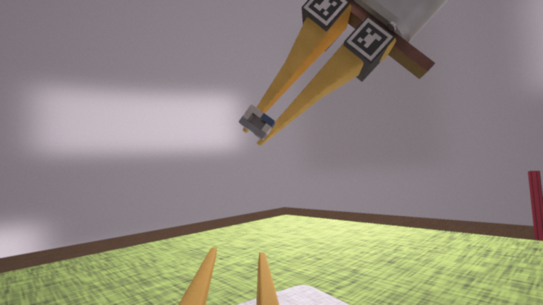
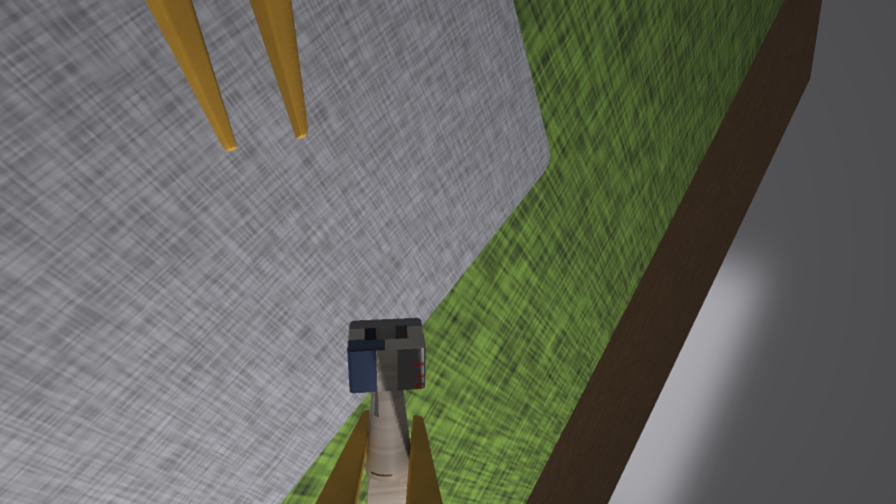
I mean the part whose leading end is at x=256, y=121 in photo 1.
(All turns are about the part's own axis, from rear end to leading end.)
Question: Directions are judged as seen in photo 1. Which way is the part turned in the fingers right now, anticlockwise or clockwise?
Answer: anticlockwise

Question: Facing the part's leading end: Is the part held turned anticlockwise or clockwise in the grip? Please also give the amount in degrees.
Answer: anticlockwise, 7°

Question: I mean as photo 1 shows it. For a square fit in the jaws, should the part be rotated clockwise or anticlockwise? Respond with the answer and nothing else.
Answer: clockwise
